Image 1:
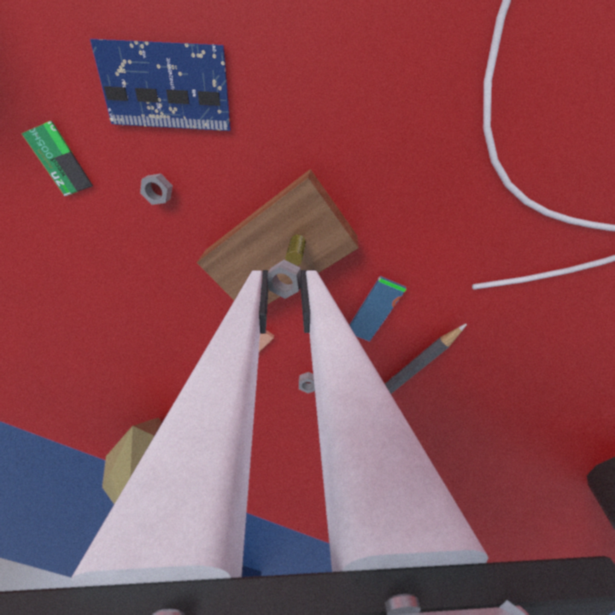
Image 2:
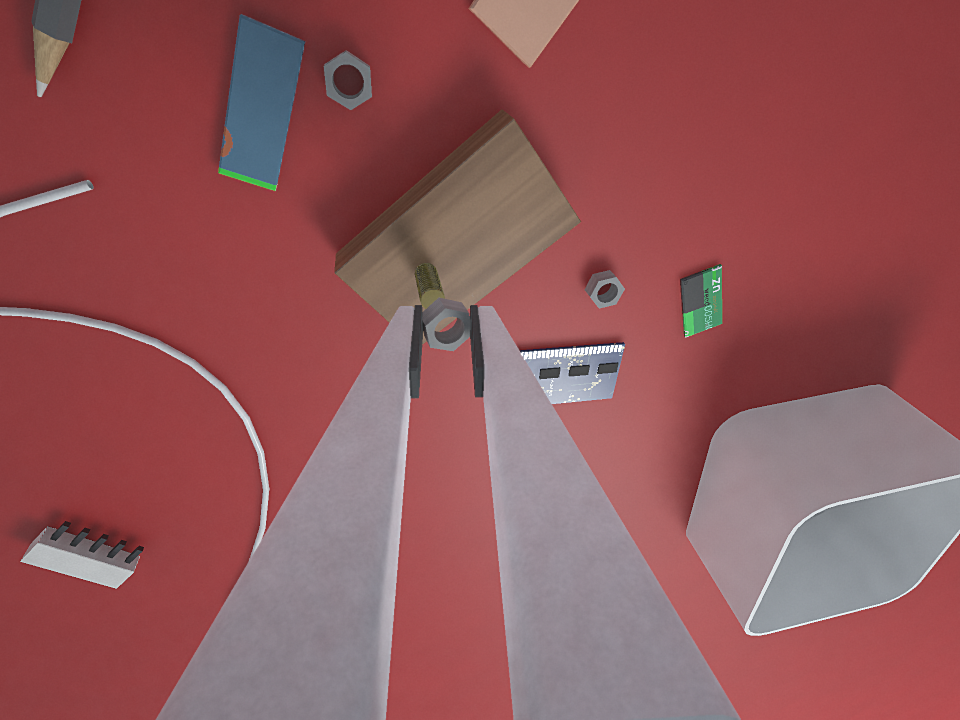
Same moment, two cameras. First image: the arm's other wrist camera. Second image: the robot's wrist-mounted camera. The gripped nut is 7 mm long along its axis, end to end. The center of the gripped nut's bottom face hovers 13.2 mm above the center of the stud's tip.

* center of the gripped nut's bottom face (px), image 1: [287, 275]
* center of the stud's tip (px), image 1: [293, 259]
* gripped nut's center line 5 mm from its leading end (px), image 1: [283, 281]
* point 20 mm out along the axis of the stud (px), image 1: [288, 281]
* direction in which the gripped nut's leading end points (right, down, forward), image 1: [0.23, -0.55, 0.80]
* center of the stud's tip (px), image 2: [432, 300]
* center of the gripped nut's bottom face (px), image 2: [442, 318]
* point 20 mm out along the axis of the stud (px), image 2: [441, 333]
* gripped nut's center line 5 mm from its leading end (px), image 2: [447, 327]
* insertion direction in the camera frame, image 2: [-0.19, -0.57, 0.80]
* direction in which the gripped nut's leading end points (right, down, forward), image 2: [-0.34, -0.55, 0.76]
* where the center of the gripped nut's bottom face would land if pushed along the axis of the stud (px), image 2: [436, 297]
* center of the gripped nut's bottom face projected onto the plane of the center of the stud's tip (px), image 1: [290, 261]
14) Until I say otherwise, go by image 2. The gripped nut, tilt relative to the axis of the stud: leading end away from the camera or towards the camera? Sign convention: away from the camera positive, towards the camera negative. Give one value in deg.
-2
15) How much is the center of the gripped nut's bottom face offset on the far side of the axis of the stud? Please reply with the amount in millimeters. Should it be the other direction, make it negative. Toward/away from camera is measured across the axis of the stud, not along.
-1
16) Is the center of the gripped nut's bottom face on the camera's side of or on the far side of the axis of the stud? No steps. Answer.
camera's side
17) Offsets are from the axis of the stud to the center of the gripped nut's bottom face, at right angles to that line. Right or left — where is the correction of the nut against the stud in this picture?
Left
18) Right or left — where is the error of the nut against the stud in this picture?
Right
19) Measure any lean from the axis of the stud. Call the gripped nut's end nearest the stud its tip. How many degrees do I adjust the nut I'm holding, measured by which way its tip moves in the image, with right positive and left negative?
9°
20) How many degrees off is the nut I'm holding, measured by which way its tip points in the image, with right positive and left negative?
-9°
